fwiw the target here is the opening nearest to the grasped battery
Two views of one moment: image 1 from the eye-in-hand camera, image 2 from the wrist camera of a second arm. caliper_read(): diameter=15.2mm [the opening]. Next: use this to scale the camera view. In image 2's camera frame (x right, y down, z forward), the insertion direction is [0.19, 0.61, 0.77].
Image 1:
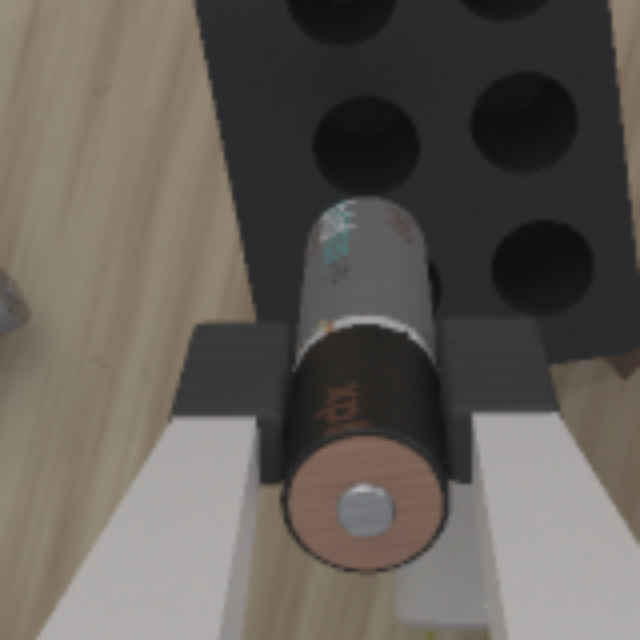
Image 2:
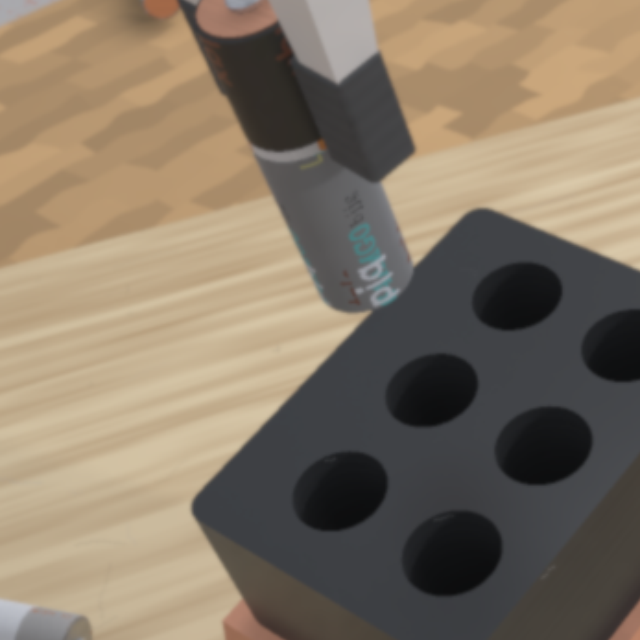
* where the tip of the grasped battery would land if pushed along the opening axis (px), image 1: (363, 169)
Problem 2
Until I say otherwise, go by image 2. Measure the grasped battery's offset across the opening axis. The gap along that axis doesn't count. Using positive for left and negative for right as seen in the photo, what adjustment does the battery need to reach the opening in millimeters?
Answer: -3 mm
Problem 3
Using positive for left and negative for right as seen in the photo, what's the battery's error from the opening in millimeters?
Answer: +3 mm
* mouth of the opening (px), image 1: (366, 147)
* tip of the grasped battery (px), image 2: (366, 277)
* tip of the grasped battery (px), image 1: (366, 251)
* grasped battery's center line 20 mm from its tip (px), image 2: (323, 178)
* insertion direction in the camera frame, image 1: [-0.01, -0.27, 0.96]
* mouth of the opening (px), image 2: (431, 389)
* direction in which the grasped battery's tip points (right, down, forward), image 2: [0.22, 0.61, 0.77]
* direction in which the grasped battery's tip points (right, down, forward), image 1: [0.01, -0.30, 0.95]
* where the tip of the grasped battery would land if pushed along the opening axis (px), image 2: (414, 401)
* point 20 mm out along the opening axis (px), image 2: (400, 305)
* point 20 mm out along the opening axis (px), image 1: (368, 198)
